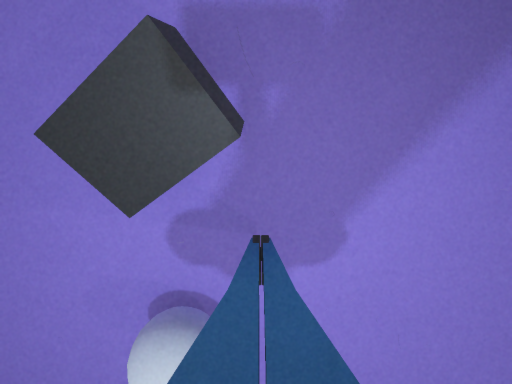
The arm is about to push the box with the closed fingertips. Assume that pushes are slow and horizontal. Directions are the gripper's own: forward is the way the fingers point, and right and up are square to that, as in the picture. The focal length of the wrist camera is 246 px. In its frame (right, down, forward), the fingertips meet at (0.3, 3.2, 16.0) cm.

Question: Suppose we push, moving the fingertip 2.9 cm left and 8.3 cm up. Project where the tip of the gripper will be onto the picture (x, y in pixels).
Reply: (200, 108)

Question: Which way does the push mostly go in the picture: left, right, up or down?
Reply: up

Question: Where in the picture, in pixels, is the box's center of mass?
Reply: (151, 126)

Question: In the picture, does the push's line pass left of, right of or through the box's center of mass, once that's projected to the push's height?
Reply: Right of it

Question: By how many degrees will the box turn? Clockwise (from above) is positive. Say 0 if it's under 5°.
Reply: -34

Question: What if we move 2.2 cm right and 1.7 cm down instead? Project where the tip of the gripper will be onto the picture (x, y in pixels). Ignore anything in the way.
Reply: (293, 260)
